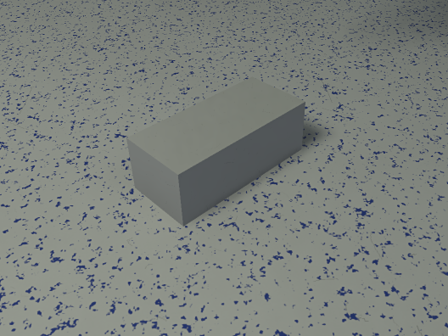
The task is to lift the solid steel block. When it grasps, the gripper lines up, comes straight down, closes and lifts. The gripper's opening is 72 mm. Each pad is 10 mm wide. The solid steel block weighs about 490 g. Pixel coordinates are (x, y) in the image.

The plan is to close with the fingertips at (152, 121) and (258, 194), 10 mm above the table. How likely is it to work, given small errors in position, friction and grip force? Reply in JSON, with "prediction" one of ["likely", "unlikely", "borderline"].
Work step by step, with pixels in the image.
Way in: clear.
The fingers overlap it by 16 mm from their tips.
Width at the pads: 32 mm
Once gripped, the pads press on it head-on.
Weight: about 490 g
Center of mass: (221, 144), 9 mm horizontally from the middle of where it's gripped
The pads can hold that.
Answer: {"prediction": "likely"}
